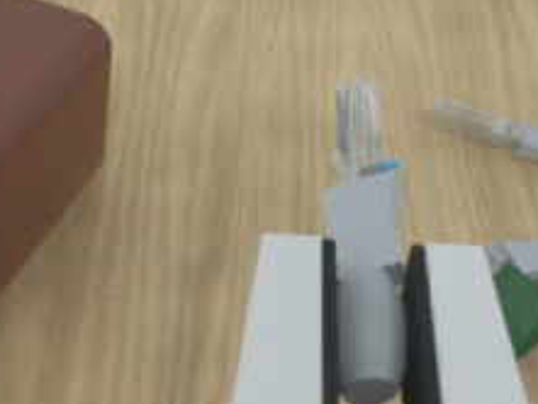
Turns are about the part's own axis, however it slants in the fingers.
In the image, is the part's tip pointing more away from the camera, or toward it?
Away
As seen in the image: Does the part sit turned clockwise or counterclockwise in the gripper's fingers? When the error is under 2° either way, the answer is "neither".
Counterclockwise
